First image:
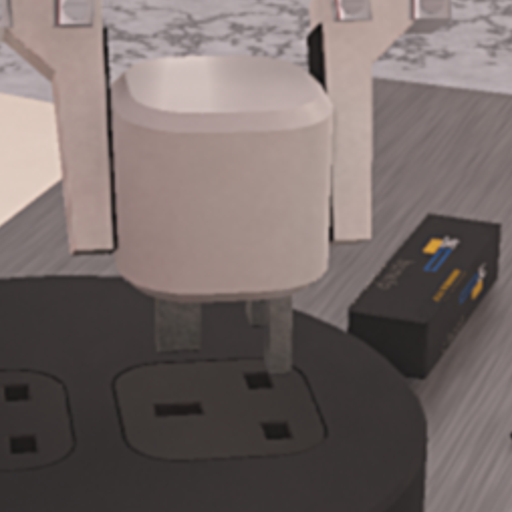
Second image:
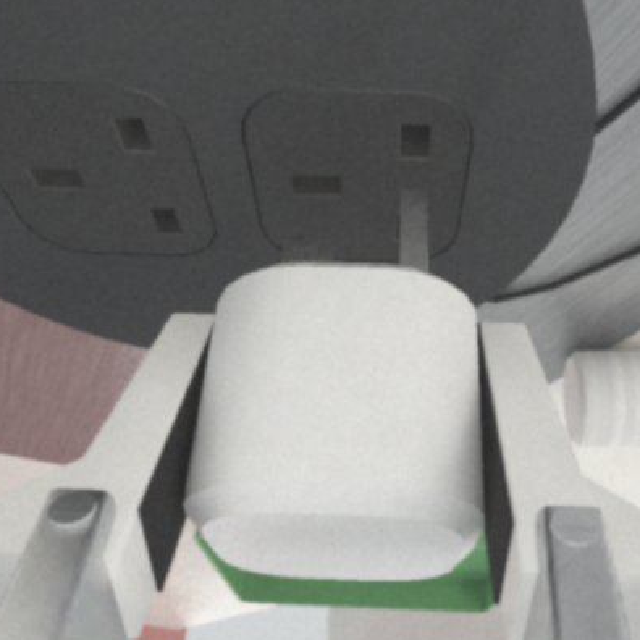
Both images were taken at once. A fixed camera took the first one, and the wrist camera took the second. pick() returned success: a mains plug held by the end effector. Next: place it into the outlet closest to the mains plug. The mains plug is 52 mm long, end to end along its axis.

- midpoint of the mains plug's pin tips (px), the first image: (217, 346)
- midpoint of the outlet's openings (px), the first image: (217, 407)
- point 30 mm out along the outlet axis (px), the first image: (219, 261)
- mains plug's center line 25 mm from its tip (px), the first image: (219, 222)
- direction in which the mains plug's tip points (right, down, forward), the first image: [-0.03, 0.92, 0.40]
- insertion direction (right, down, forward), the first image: [-0.03, 0.92, 0.39]
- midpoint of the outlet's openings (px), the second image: (358, 187)
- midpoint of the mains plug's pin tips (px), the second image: (354, 244)
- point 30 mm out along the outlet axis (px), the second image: (349, 331)
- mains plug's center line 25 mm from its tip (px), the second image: (346, 374)
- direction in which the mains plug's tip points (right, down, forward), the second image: [0.04, -0.87, 0.50]
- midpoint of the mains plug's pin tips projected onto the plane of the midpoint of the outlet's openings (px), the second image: (357, 187)
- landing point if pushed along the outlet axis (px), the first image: (216, 407)

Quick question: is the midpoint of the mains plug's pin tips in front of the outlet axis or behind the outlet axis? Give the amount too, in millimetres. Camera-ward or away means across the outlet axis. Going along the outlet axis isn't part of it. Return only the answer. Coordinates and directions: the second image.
0 mm
